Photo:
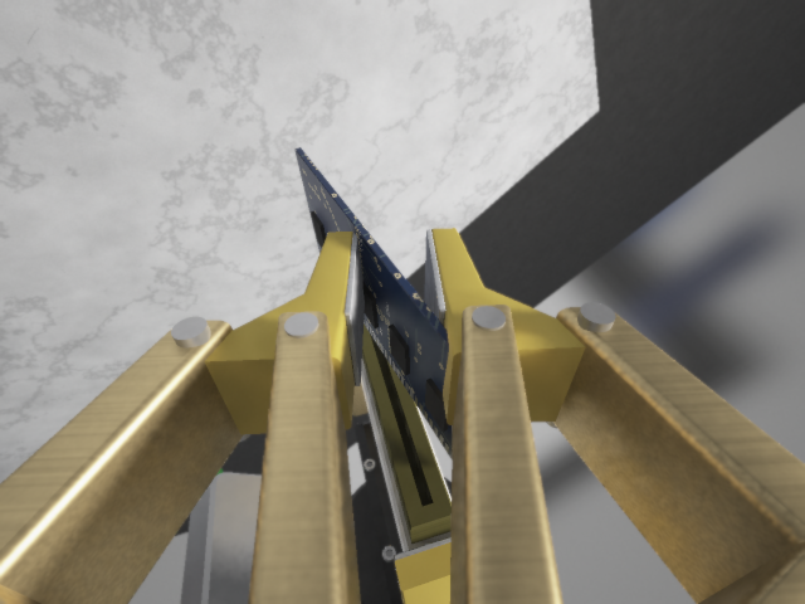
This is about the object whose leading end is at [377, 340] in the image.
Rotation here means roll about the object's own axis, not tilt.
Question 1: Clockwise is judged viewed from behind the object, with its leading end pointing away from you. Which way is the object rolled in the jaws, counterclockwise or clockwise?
counterclockwise
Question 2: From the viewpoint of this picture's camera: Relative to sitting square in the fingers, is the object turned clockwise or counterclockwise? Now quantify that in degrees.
counterclockwise, 28°
